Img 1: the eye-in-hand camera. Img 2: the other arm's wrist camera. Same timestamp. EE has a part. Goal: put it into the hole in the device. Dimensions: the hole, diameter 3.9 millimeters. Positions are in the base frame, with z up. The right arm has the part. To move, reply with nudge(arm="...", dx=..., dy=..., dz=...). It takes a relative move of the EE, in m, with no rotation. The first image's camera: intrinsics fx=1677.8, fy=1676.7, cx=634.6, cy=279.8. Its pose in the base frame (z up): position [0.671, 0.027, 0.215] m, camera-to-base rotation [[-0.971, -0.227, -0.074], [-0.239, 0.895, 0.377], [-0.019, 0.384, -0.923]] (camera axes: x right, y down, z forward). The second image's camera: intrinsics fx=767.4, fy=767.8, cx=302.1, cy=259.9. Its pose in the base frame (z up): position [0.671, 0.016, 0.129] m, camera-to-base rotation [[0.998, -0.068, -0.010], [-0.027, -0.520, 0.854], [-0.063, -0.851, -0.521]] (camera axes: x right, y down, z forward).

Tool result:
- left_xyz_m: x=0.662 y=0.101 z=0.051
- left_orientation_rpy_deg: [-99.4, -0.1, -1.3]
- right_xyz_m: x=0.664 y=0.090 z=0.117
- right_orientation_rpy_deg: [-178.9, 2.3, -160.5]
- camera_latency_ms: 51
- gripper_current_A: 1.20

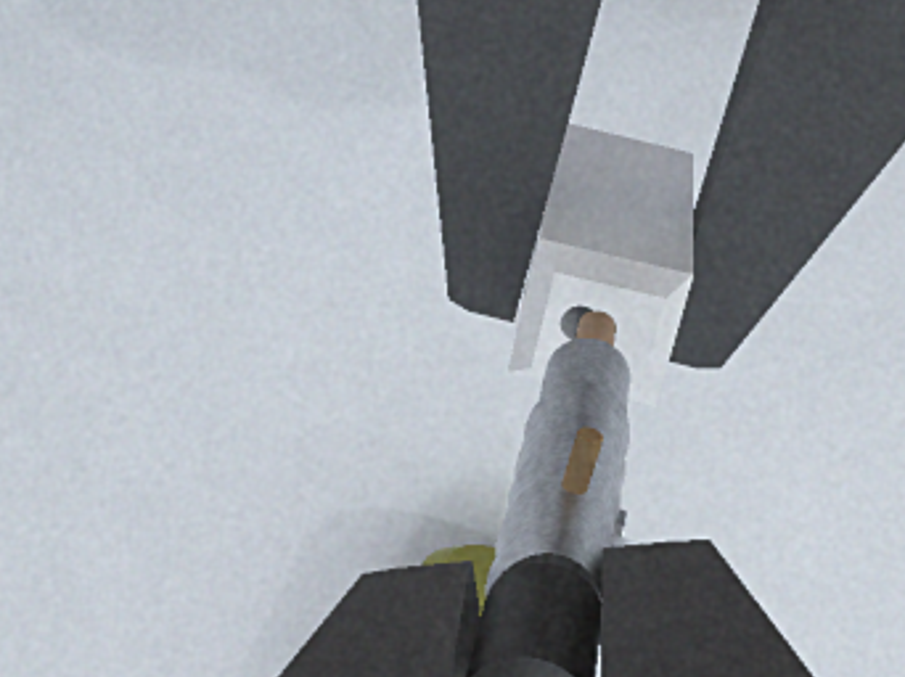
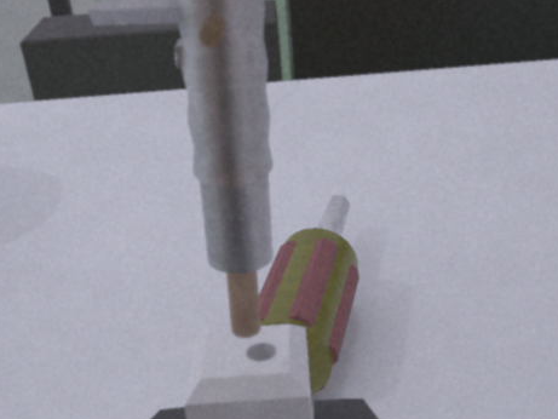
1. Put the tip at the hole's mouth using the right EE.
nudge(arm="right", dx=0.001, dy=0.003, dz=-0.005)
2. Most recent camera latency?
51 ms
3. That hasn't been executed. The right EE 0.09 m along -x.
nudge(arm="right", dx=-0.090, dy=0.000, dz=0.000)
